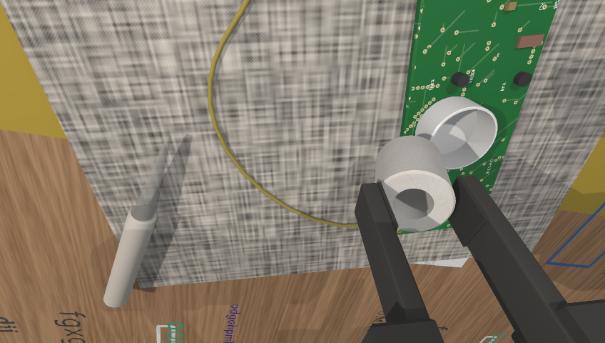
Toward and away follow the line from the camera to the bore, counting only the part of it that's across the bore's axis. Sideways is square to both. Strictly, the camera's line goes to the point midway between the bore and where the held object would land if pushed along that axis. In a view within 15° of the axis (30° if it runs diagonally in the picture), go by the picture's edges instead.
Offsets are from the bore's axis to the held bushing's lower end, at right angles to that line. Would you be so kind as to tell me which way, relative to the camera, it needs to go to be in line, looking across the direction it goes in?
Away from the camera
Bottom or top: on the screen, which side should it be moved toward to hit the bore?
top
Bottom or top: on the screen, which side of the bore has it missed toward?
bottom
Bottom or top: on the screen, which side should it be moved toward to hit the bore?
top
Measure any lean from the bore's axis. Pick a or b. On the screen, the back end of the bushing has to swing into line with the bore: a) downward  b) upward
b
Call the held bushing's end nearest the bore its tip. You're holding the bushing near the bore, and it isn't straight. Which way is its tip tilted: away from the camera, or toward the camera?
away
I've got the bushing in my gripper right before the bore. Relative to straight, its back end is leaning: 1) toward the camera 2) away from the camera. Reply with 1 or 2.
1
